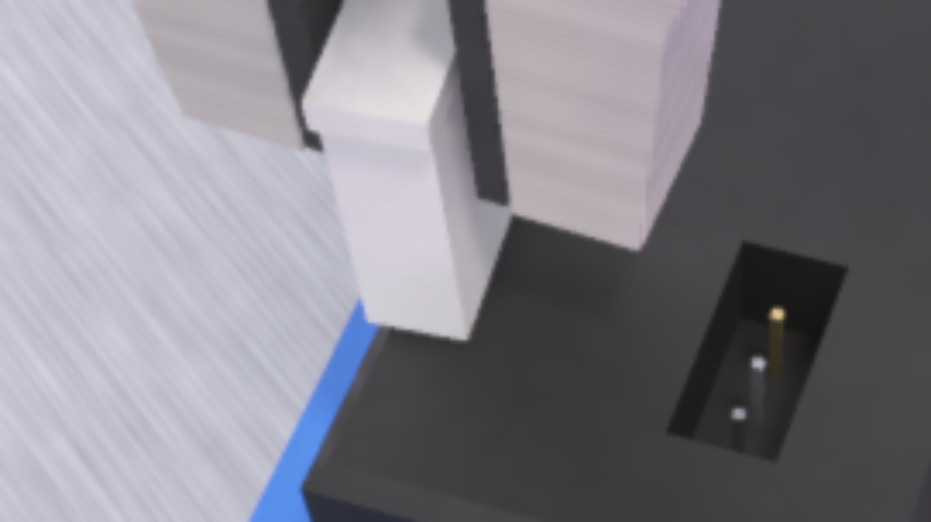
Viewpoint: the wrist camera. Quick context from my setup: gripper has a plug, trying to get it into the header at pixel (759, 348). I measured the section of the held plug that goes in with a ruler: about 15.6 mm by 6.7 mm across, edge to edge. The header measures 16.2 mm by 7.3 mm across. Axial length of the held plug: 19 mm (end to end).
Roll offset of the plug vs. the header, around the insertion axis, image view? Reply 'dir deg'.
ccw 5

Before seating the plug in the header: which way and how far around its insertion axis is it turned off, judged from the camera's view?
counterclockwise 5°

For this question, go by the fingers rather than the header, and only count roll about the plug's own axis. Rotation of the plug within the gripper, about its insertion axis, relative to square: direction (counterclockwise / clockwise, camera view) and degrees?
counterclockwise, 7°

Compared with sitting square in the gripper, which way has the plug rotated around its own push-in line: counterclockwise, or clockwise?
It has rotated counterclockwise, by 7 degrees.

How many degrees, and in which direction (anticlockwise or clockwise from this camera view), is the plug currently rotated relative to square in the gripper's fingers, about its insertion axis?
7°, anticlockwise

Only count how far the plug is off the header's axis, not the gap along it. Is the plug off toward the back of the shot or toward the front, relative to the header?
Toward the back

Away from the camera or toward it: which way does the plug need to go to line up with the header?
toward

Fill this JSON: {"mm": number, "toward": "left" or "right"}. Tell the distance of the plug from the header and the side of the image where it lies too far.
{"mm": 19, "toward": "left"}

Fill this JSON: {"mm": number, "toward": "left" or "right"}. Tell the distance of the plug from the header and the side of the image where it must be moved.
{"mm": 19, "toward": "right"}

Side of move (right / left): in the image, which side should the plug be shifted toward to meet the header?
Right
